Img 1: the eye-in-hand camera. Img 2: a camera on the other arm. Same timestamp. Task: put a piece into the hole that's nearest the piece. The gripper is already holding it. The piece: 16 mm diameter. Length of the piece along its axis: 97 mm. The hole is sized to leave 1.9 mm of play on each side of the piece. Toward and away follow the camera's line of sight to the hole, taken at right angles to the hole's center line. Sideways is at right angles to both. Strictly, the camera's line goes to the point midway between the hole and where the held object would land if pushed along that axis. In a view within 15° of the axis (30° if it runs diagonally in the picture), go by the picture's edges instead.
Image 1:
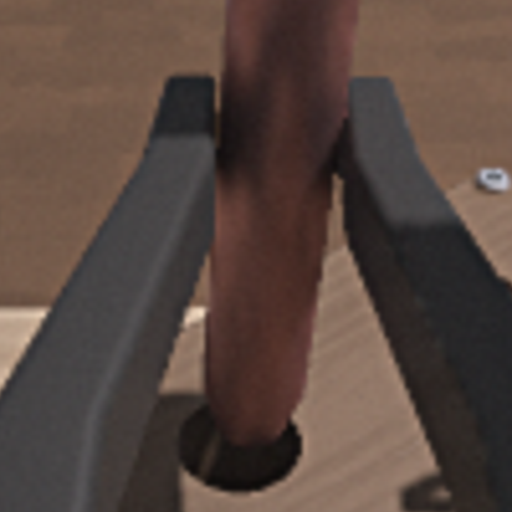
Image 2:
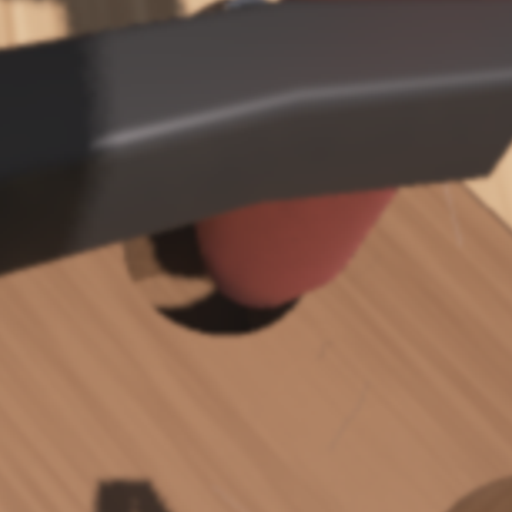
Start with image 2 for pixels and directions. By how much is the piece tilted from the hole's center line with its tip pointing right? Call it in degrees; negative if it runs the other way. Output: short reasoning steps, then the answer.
Tip at (256, 256)
10 mm back along its center line: (277, 217)
If it were straight, that would be at (276, 212)
The difference has a component of 2.7 px right
At about 10.46 px/mm, that's 2.7 / 10.46 = 0.3 mm
Its top leans asin(0.3 / 10) = 2° that way, so its tip points left
Answer: -2
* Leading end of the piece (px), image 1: (249, 420)
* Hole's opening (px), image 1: (239, 443)
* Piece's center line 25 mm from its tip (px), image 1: (261, 312)
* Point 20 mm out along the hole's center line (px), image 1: (240, 360)
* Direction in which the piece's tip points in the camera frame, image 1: [-0.07, 0.86, 0.50]
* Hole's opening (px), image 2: (217, 248)
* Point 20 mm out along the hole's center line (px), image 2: (255, 156)
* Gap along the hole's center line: 1.5 mm
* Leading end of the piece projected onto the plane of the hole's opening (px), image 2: (253, 262)
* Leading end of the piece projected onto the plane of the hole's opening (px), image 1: (249, 426)
